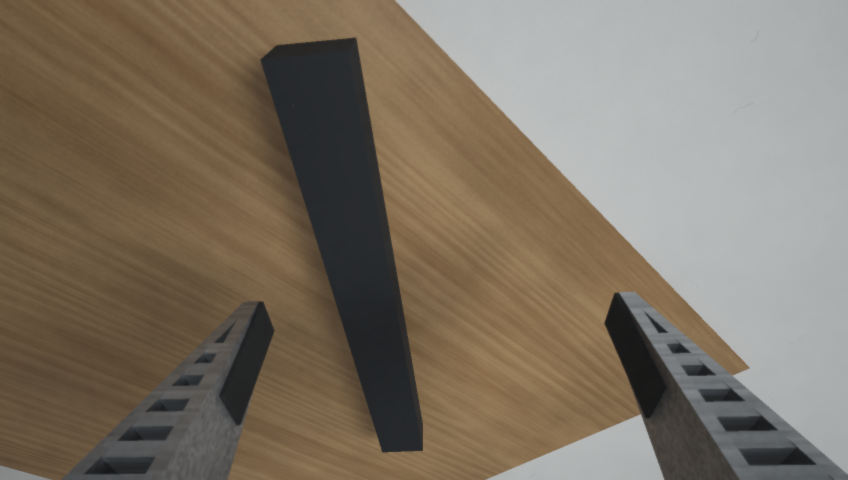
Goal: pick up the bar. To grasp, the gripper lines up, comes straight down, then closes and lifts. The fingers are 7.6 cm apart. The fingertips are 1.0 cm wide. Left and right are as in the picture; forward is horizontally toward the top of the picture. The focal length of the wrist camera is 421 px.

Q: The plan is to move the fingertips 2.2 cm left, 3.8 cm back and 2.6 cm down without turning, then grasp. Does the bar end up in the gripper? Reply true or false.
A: false

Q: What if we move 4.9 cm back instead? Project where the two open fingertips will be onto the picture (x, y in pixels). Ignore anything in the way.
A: (306, 426) and (564, 422)
